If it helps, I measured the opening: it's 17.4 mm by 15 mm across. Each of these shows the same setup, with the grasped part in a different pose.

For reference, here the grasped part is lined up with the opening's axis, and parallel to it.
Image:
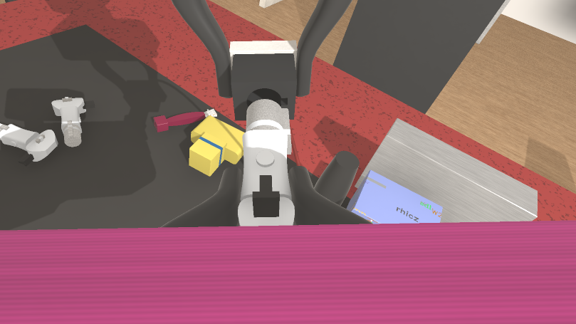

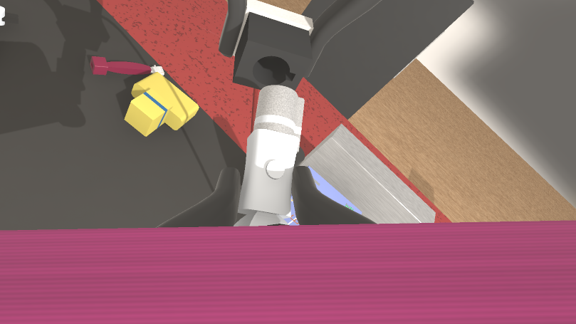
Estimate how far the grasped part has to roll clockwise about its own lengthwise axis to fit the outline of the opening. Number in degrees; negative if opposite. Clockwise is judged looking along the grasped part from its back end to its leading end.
1.2
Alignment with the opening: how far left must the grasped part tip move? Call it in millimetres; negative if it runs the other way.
2.8
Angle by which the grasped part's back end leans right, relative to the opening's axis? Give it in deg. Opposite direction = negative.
-8.6
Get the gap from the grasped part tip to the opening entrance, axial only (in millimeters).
13.3

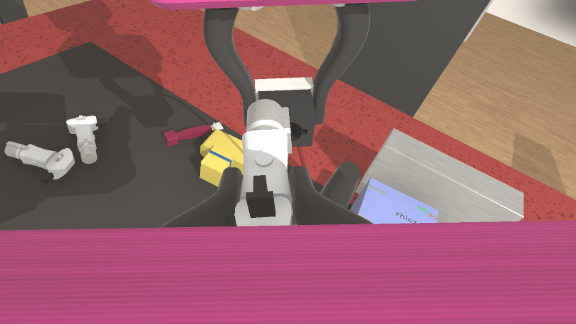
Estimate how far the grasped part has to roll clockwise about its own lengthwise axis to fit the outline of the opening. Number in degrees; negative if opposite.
4.2
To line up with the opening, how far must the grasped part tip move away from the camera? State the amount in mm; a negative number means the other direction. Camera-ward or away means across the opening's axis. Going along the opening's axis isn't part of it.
25.6
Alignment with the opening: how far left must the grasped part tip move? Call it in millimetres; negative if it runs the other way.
-8.9
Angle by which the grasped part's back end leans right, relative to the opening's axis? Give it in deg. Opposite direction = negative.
-2.1
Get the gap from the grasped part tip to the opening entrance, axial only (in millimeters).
10.5

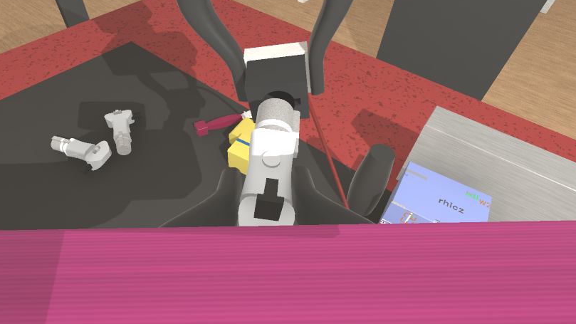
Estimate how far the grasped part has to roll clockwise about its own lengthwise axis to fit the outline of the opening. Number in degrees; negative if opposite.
-15.3
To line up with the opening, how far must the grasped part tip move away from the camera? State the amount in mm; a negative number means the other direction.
6.0
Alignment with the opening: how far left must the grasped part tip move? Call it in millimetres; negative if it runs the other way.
-1.0
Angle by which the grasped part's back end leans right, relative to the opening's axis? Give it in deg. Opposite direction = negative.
-3.8
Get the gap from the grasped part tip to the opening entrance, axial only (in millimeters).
10.6

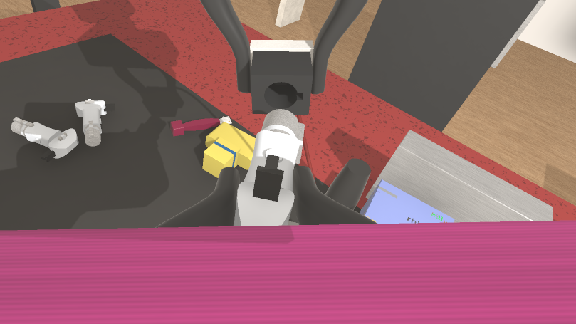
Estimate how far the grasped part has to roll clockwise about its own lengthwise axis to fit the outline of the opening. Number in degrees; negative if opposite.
-7.1
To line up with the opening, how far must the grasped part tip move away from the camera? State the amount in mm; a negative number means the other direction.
-3.4
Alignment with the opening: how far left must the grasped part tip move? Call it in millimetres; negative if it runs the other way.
0.3
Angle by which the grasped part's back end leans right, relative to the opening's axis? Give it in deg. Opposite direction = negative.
-6.7
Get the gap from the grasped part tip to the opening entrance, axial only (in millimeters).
14.1

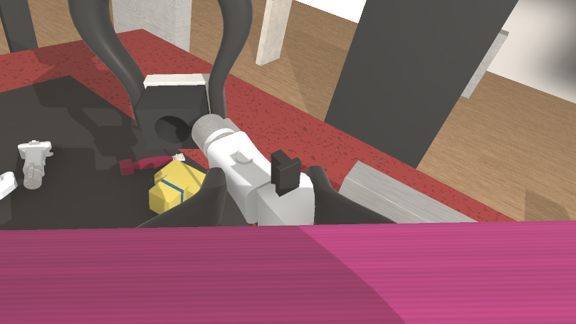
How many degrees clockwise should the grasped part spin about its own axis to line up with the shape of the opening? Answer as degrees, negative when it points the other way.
0.0
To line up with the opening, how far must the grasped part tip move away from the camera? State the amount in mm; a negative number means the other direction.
9.6
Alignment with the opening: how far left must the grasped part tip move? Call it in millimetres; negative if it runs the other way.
13.9
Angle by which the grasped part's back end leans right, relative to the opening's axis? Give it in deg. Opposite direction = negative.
30.2
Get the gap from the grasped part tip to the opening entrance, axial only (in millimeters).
5.1

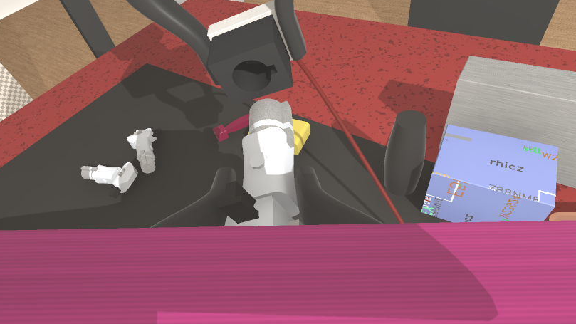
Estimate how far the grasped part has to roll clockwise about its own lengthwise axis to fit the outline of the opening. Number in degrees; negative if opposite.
4.3
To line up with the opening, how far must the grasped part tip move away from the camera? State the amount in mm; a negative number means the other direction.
-14.9
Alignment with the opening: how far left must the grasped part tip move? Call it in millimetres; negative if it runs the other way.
6.1
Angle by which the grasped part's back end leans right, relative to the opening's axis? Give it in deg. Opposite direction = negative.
0.1
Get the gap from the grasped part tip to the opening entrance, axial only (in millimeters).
3.7

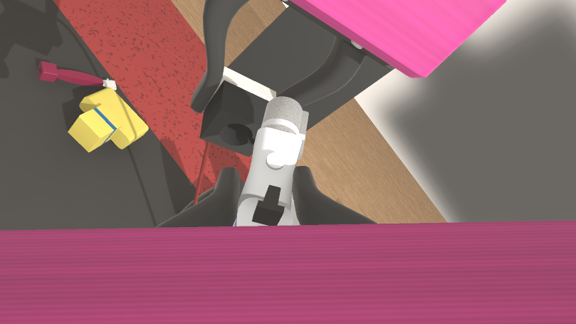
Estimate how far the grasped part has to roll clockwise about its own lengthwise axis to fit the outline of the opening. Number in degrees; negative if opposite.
22.5
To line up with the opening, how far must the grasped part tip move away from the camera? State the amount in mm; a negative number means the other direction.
19.5
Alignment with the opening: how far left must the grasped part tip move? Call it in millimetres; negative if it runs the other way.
20.8
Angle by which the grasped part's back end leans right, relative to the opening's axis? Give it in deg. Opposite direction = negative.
-11.6
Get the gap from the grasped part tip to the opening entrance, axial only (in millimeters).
3.4
